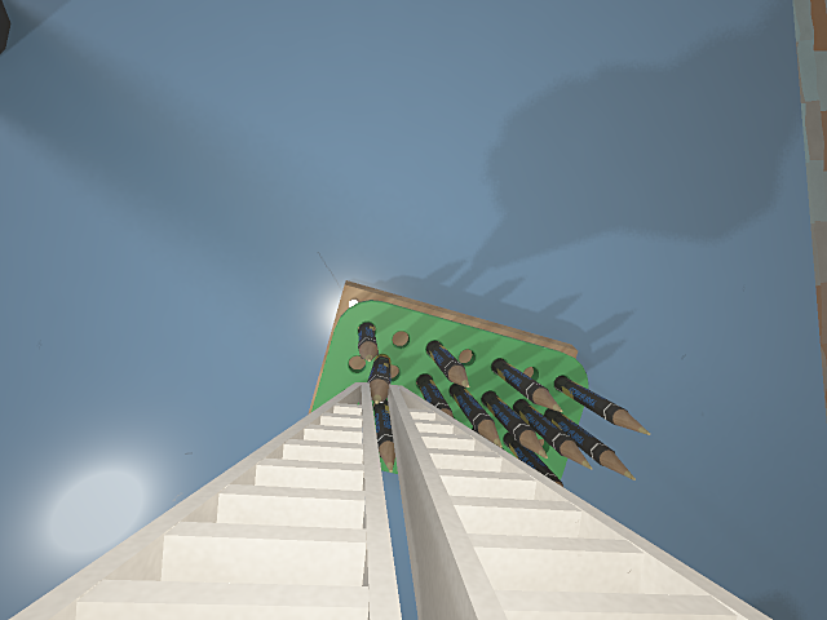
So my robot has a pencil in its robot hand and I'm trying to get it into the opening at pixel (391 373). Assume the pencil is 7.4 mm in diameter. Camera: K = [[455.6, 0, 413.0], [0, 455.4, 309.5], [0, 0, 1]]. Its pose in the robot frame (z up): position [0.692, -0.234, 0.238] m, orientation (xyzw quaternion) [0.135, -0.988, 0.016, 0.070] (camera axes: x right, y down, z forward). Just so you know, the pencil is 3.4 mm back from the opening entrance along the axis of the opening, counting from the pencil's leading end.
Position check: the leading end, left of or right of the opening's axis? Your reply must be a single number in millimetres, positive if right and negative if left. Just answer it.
-4
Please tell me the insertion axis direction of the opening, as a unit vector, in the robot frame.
[0.00, -0.11, -0.99]
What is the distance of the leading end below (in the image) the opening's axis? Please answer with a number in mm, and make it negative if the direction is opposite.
-6
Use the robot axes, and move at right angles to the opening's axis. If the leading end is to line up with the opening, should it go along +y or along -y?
+y
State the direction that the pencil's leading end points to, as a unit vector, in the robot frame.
[-0.08, -0.03, -1.00]
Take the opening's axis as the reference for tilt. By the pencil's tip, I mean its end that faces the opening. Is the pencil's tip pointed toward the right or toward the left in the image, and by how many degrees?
Toward the right, 3°
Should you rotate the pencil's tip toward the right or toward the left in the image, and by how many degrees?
Toward the left, 3°
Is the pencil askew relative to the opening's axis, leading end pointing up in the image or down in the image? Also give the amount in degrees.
Down, 6°
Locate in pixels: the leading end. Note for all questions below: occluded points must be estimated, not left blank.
(382, 361)
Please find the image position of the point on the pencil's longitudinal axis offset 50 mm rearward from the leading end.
(380, 377)
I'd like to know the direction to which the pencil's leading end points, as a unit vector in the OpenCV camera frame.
[-0.05, 0.00, 1.00]
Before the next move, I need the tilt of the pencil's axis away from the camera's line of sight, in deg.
6°
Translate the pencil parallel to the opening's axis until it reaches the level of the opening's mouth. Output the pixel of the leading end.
(382, 360)
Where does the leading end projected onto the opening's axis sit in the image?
(391, 375)
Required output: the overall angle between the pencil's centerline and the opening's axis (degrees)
7°
